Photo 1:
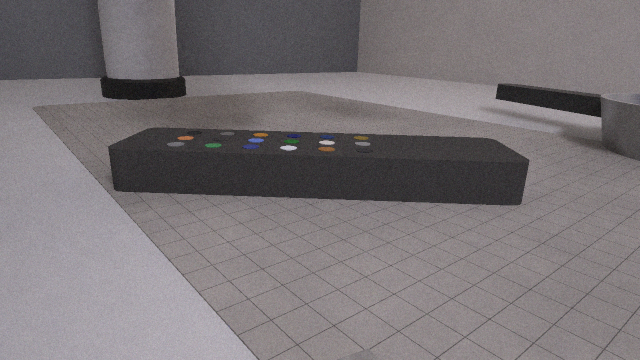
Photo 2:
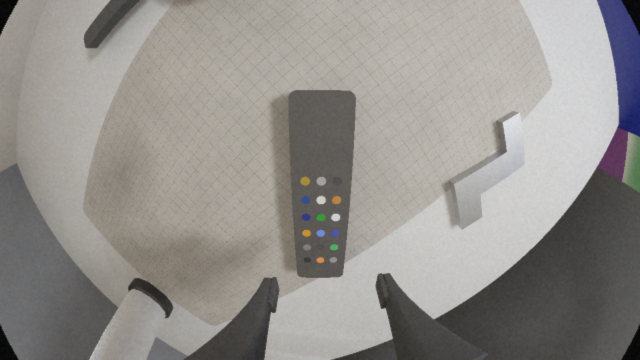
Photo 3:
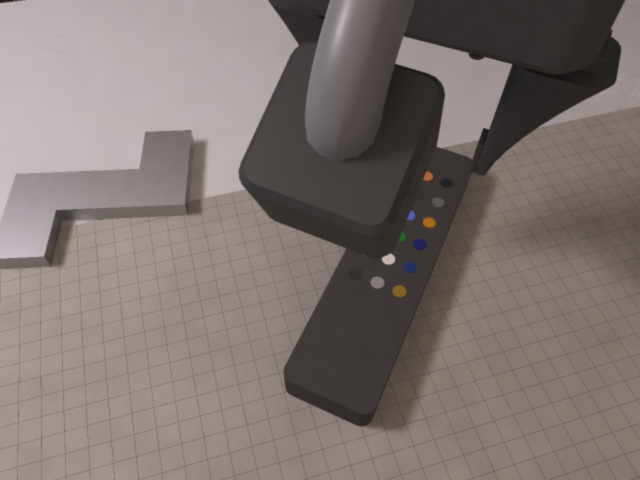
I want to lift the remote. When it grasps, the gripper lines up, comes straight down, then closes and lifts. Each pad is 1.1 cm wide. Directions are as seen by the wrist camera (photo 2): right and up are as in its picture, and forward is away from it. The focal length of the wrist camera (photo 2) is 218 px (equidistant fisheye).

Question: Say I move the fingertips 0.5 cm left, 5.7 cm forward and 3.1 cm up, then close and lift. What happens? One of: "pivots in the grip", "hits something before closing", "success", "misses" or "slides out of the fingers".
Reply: misses

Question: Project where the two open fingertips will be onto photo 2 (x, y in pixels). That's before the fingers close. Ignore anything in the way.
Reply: (284, 210) and (353, 208)
